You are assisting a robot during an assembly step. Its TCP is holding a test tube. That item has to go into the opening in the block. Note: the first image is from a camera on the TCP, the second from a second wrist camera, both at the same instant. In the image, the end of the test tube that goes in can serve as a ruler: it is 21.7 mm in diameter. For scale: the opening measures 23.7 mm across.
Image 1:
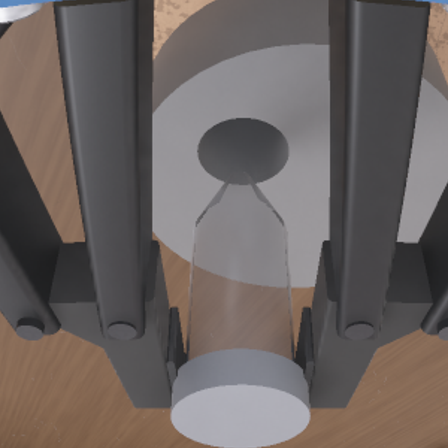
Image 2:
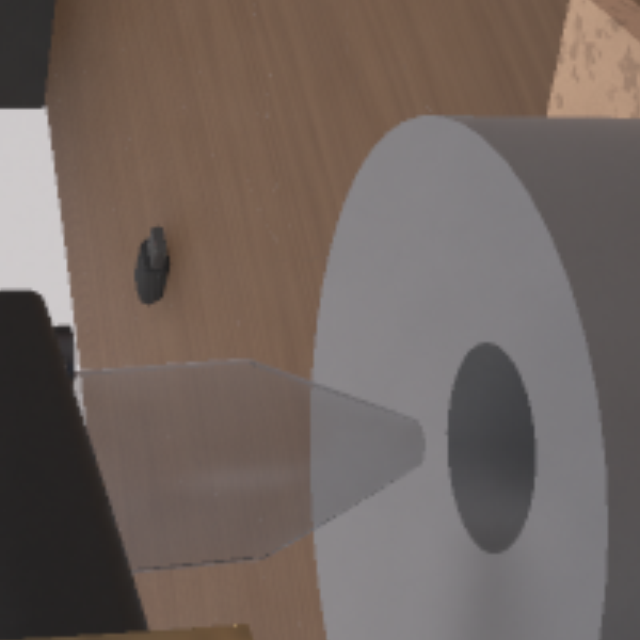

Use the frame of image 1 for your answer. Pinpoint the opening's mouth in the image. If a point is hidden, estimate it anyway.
(243, 152)
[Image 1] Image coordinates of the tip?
(239, 179)
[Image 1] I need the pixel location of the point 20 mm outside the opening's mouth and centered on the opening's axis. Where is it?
(243, 208)
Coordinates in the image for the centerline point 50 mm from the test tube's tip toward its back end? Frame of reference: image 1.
(240, 345)
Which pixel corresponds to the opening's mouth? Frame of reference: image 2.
(488, 448)
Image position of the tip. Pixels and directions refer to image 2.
(414, 442)
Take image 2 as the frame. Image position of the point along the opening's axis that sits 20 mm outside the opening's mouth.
(325, 459)
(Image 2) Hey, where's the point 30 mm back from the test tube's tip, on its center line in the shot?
(157, 468)
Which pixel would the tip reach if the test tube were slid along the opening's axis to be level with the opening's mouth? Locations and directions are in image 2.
(488, 437)
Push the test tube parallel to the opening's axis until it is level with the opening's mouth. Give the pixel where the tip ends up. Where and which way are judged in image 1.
(239, 154)
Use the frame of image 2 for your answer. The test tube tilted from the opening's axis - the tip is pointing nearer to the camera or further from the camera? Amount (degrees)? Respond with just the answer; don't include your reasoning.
Further, 3 deg
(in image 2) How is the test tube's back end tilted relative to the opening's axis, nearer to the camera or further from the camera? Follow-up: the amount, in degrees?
Nearer, 3 deg
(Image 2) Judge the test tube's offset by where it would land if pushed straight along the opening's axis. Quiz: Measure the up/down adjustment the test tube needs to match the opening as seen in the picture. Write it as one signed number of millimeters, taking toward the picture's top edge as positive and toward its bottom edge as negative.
-1.2 mm
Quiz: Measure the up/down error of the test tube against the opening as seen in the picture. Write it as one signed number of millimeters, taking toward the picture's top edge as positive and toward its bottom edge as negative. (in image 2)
+1.2 mm
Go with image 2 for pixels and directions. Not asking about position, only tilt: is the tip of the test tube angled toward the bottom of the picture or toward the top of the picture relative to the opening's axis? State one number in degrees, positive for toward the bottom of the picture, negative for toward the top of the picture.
-2
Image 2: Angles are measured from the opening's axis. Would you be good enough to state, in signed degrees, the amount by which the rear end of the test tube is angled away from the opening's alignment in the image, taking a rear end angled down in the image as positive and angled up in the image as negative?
+2°
